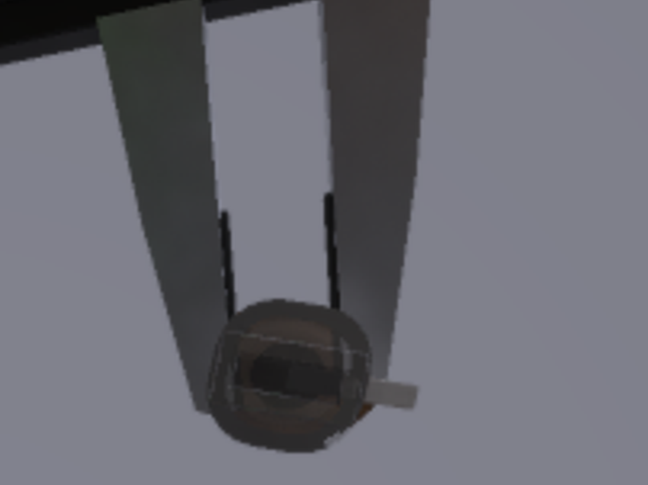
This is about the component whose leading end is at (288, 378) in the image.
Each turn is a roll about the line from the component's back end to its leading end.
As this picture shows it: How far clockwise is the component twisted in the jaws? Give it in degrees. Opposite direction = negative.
17
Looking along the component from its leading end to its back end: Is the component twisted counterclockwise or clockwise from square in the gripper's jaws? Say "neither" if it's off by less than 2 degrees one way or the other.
Clockwise
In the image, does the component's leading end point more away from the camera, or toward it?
Toward
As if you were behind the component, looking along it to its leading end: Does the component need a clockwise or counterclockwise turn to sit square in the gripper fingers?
Clockwise
